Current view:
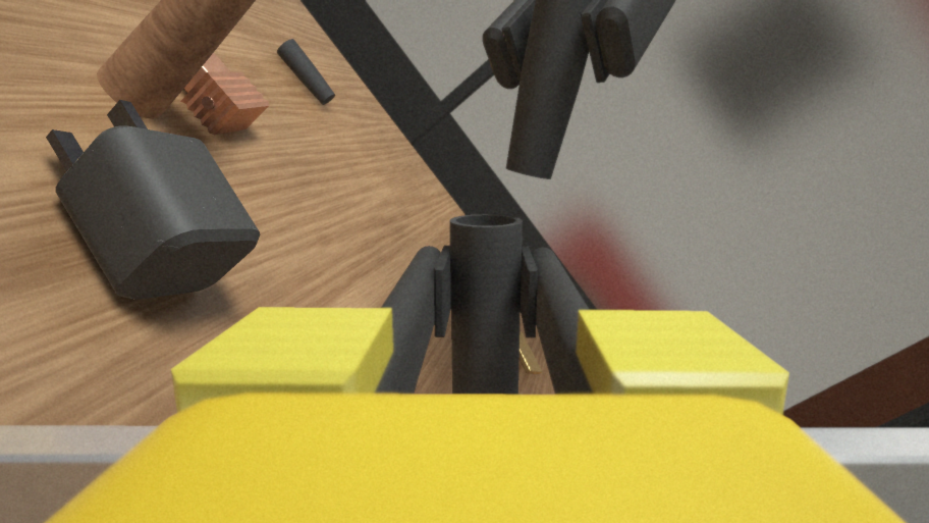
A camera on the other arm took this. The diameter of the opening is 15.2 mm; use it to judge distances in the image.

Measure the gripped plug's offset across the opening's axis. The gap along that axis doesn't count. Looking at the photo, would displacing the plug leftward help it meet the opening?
Yes

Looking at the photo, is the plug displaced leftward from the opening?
No

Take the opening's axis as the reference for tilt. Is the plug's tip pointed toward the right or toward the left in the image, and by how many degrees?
Toward the left, 12°

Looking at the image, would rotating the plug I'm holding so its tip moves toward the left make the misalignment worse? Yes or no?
Yes

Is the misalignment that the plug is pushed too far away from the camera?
Yes

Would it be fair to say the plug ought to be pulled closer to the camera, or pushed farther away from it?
pulled

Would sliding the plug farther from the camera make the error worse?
Yes
